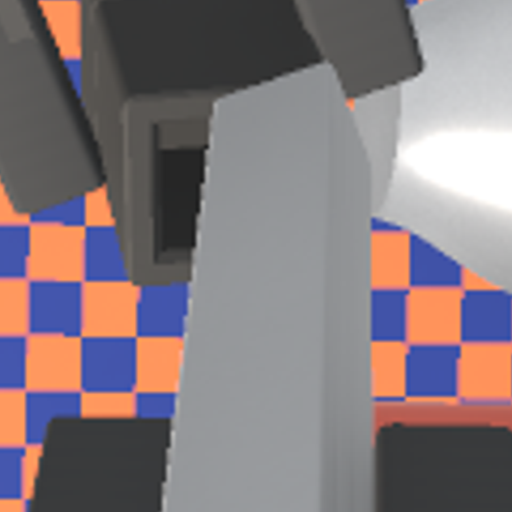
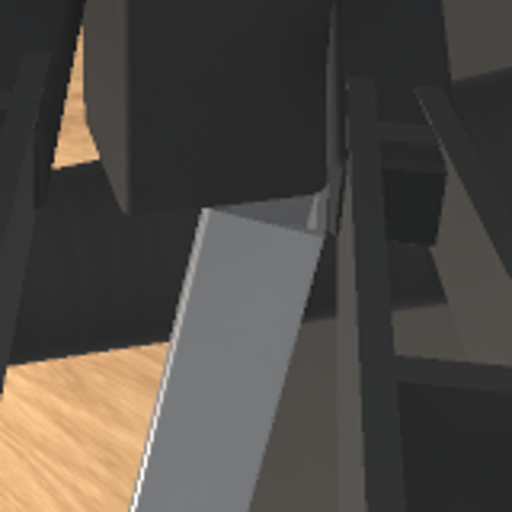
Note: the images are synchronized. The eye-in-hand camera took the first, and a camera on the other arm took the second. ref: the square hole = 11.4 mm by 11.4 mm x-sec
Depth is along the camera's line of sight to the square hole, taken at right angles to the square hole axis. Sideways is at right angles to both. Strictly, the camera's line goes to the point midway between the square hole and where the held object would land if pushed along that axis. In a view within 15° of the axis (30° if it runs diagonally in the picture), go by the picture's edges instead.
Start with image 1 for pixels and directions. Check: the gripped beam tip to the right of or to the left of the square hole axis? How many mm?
right, 6 mm

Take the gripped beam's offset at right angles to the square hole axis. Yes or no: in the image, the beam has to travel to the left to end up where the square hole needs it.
Yes

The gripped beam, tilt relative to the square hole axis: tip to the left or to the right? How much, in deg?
right, 11°

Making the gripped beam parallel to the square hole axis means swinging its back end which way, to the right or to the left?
right

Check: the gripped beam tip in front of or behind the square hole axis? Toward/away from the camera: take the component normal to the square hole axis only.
in front

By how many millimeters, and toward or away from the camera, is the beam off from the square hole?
3 mm toward the camera.

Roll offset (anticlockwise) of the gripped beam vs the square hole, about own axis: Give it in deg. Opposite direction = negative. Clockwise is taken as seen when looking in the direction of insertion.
21

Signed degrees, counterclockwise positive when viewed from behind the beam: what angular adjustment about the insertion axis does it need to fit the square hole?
-21
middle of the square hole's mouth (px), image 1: [231, 188]
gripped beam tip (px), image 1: [292, 135]
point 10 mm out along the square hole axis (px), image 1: [252, 244]
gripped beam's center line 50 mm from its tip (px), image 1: [271, 483]
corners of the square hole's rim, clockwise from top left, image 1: [161, 129], [302, 118], [299, 244], [163, 255]
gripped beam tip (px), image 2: [268, 194]
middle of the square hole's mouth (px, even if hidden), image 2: [200, 154]
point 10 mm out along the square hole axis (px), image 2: [199, 250]
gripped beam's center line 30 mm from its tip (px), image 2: [195, 475]
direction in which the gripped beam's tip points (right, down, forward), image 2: [0.16, -0.91, -0.38]
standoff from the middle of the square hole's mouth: 2 mm
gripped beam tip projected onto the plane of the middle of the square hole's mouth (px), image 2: [268, 178]
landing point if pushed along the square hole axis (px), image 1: [288, 126]
